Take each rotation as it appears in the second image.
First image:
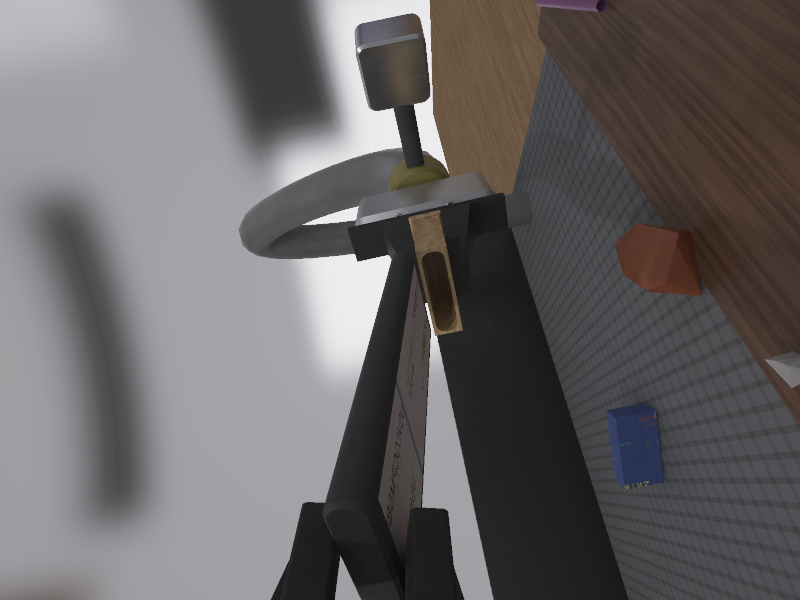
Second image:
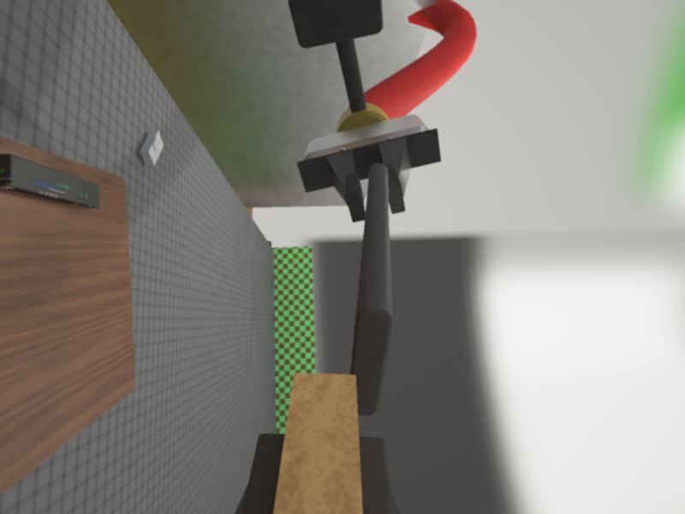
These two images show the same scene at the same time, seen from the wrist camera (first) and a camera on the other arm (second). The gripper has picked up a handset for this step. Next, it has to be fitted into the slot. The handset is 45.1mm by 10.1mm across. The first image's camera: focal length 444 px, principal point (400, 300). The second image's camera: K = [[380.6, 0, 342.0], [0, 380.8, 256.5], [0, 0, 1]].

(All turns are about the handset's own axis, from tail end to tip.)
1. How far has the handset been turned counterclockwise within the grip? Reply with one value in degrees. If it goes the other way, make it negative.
-17

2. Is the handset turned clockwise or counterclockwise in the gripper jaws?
clockwise
